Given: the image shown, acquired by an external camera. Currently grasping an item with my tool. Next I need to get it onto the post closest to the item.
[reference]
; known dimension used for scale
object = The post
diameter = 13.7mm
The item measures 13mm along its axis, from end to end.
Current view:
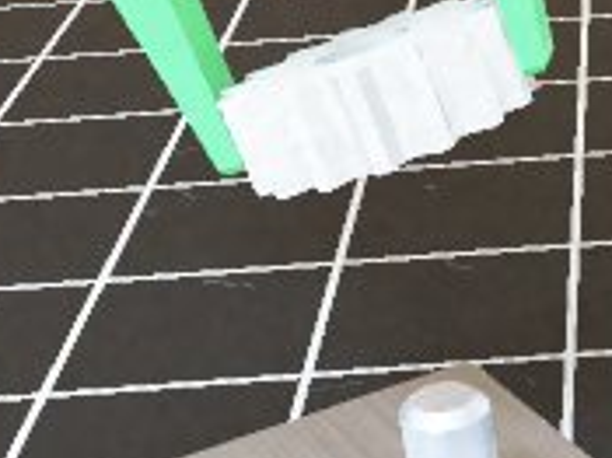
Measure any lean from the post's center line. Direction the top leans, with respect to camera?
Away from the camera.
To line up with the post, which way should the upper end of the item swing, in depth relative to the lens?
Toward the lens
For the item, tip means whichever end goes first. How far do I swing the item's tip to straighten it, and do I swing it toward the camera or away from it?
10°, away from the camera
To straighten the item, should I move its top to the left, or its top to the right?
Top to the right
